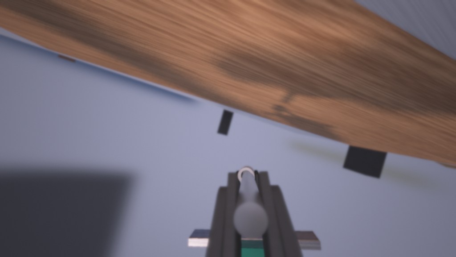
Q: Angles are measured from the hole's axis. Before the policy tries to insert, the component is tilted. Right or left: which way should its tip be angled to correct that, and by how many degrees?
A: Right, 2 degrees

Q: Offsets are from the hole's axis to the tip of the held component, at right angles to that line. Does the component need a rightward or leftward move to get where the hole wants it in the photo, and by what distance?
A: Leftward, 1.7 mm

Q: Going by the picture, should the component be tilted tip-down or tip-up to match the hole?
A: tip-down

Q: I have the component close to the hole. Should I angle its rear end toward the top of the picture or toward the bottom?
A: Top
